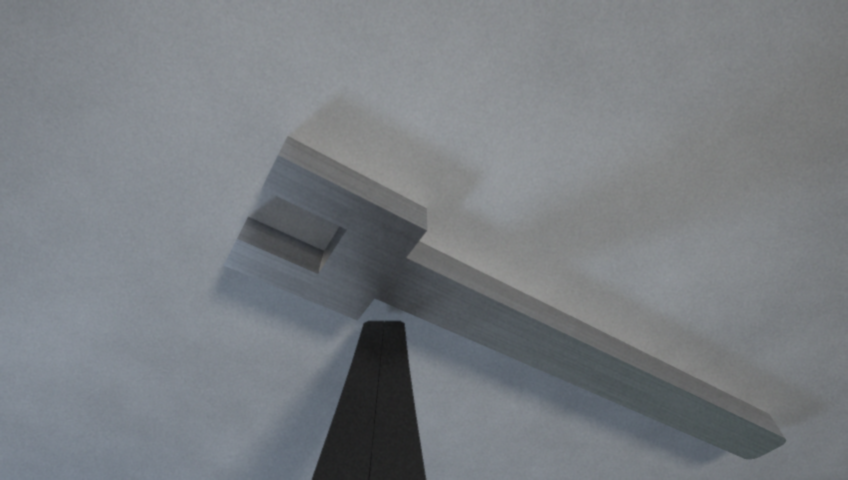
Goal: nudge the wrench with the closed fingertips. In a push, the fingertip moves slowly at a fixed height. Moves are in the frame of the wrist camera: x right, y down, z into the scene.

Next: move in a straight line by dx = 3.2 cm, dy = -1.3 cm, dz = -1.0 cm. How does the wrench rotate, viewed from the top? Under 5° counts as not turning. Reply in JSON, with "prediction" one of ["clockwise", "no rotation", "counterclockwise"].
{"prediction": "clockwise"}

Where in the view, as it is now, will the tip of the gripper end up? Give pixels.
[494, 284]

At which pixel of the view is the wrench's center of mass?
[540, 336]

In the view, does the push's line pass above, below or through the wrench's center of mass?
Above it

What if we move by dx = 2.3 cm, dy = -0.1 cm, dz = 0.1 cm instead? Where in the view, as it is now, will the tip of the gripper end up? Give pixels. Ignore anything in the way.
[460, 320]
